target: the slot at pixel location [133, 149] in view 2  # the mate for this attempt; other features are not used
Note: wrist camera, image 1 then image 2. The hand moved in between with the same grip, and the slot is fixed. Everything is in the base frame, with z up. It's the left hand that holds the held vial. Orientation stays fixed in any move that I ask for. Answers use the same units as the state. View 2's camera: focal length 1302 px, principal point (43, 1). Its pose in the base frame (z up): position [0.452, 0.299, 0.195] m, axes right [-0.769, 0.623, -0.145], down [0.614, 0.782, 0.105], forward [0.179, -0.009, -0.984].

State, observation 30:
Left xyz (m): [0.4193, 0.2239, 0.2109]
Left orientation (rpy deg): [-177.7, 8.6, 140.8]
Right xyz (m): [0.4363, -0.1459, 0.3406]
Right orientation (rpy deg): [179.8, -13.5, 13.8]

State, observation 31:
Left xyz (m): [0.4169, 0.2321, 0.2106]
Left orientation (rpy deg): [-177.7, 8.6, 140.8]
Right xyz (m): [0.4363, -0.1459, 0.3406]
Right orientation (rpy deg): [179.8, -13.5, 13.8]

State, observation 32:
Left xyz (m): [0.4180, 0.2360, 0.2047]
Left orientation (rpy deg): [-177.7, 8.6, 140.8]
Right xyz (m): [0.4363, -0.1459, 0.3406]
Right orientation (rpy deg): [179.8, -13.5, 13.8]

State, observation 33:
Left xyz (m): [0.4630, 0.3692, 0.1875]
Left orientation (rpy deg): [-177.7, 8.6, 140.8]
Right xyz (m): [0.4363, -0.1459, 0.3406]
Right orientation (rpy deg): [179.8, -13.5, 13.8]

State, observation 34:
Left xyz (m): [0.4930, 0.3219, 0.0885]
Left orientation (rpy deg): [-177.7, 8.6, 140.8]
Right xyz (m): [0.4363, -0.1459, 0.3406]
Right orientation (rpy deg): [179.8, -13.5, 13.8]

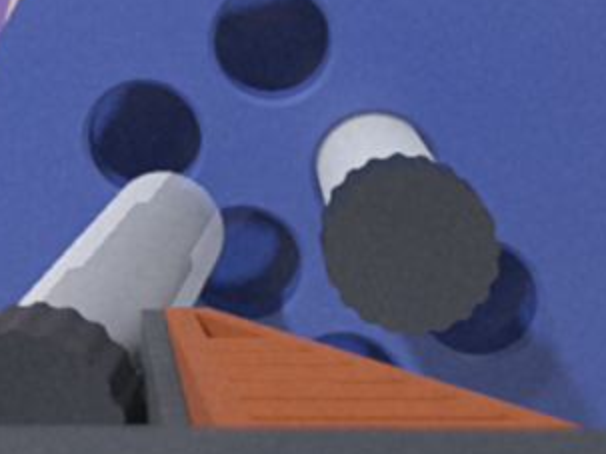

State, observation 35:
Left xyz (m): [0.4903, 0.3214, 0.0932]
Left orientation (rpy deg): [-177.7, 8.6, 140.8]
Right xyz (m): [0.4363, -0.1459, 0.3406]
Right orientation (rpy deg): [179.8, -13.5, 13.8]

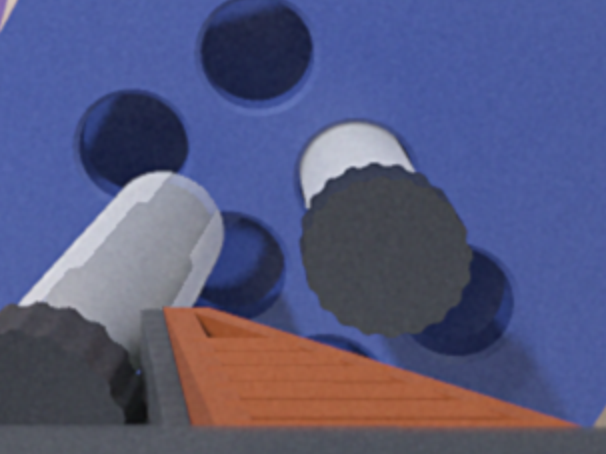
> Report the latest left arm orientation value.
[-177.7, 8.6, 140.8]

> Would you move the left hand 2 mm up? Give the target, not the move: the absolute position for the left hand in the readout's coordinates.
[0.4903, 0.3214, 0.0952]

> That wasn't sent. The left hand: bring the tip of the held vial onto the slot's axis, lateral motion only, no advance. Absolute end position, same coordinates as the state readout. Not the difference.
[0.4906, 0.3136, 0.0932]
